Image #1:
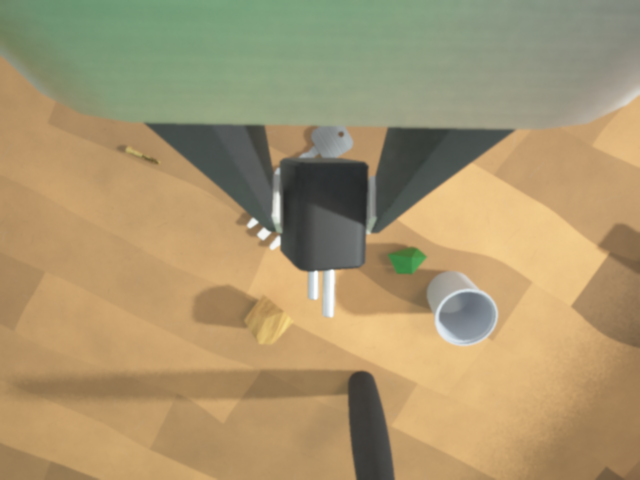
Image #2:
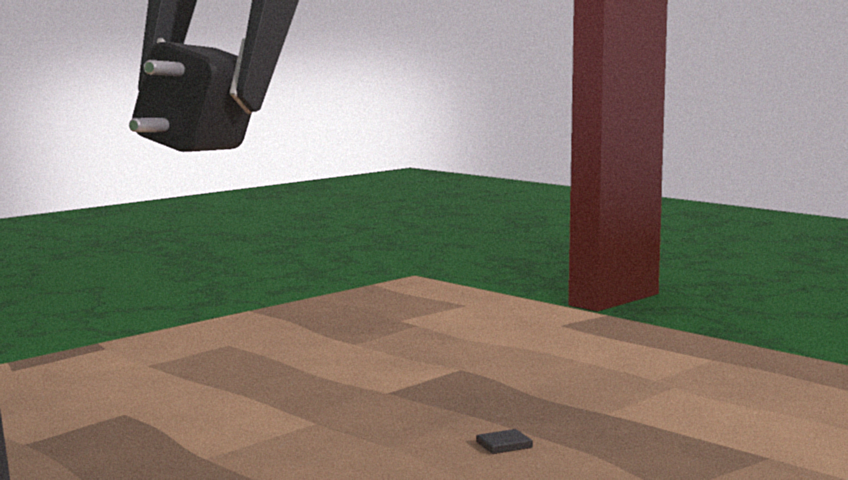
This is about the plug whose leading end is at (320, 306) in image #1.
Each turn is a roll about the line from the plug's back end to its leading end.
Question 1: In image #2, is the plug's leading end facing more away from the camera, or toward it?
toward
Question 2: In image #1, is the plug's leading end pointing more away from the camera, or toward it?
away
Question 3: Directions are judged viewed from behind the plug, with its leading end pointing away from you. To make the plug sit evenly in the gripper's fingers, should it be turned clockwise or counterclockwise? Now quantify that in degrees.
clockwise, 18°
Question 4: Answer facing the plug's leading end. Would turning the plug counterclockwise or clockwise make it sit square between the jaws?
counterclockwise
